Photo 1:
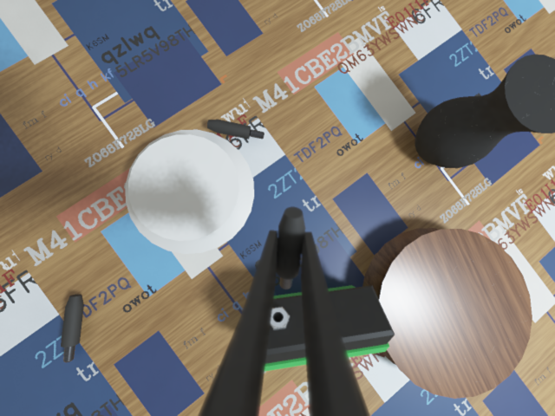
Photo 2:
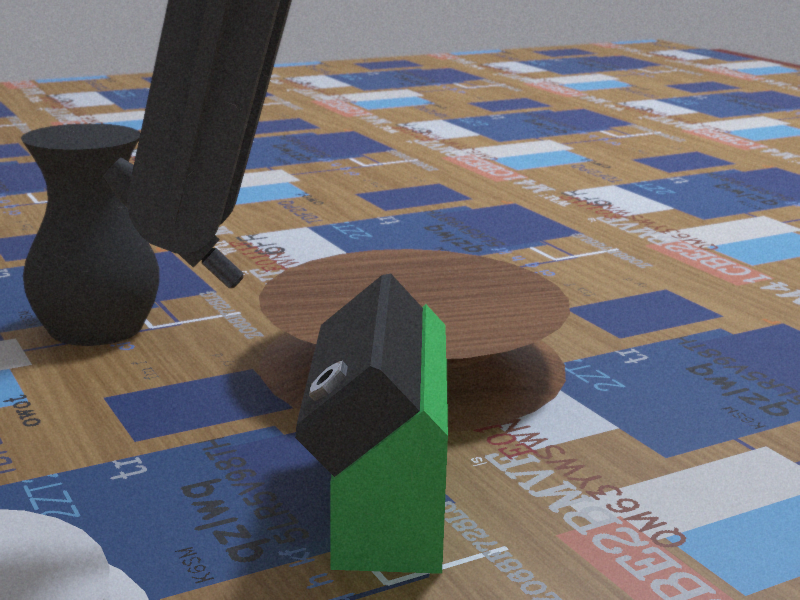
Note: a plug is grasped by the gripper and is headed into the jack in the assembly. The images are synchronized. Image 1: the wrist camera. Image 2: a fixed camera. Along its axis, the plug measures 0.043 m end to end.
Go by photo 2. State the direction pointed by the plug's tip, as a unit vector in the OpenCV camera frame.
[0.72, 0.68, 0.17]
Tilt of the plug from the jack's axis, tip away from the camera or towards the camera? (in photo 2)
Towards
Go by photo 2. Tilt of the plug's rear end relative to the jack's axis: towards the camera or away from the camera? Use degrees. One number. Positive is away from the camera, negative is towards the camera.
5
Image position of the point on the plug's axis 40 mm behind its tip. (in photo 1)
(292, 218)
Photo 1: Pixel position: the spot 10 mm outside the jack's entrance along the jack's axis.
(278, 309)
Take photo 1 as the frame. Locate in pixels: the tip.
(285, 285)
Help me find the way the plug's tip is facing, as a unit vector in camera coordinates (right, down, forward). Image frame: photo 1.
[-0.04, 0.79, 0.61]
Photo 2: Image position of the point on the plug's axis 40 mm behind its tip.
(120, 174)
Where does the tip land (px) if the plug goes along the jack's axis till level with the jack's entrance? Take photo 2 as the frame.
(325, 372)
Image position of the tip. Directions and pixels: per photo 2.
(238, 282)
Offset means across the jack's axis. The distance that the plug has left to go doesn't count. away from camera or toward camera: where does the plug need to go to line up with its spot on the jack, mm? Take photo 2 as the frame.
toward camera, 4 mm
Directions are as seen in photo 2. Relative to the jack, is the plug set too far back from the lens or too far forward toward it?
Too far back from the lens, 4 mm.
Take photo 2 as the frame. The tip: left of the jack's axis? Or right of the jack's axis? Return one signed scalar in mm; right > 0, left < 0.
1
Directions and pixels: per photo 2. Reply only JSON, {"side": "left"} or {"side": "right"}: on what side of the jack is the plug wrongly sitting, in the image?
{"side": "right"}
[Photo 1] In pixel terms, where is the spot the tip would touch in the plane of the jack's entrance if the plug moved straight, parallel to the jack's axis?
(284, 315)
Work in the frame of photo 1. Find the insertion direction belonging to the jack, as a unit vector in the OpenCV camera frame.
[0.01, 0.73, 0.69]
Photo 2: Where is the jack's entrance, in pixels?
(324, 377)
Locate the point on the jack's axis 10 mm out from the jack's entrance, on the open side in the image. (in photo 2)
(298, 350)
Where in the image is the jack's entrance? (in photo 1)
(278, 317)
